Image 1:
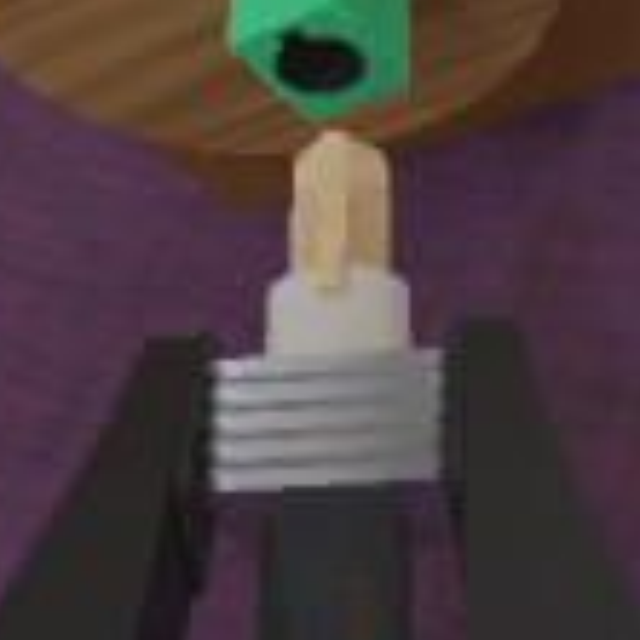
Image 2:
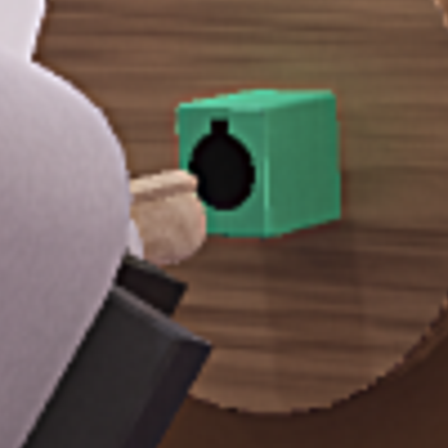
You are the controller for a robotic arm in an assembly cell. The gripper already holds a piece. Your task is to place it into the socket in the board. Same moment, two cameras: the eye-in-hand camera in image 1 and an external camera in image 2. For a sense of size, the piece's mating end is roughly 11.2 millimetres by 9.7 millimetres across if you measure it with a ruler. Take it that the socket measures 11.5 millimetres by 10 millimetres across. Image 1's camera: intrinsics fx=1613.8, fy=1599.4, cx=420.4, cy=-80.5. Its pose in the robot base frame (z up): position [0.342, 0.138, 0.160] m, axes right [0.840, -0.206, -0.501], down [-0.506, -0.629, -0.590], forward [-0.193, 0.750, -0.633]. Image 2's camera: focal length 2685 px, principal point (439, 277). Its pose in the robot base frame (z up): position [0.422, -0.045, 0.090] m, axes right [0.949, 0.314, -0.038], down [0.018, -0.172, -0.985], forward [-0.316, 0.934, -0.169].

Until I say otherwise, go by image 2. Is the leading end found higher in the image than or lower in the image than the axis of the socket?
Lower
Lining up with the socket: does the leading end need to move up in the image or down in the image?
Up
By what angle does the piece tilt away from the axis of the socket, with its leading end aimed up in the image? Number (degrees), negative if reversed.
0
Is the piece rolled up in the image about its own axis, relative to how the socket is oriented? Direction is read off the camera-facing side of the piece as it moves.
No
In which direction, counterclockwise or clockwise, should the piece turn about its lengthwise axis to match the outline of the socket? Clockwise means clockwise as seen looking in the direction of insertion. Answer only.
Counterclockwise
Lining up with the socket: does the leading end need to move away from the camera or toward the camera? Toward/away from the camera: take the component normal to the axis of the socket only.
Toward
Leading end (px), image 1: (341, 165)
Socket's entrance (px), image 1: (319, 66)
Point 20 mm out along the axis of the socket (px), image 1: (315, 226)
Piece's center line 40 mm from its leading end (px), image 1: (335, 546)
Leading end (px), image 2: (175, 220)
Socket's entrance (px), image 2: (221, 171)
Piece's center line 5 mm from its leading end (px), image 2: (150, 226)
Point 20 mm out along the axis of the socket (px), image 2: (122, 193)
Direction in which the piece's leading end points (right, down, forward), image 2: [0.51, -0.16, 0.84]
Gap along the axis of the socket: 1.00 cm
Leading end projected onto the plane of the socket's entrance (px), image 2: (223, 208)
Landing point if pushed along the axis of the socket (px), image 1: (342, 89)
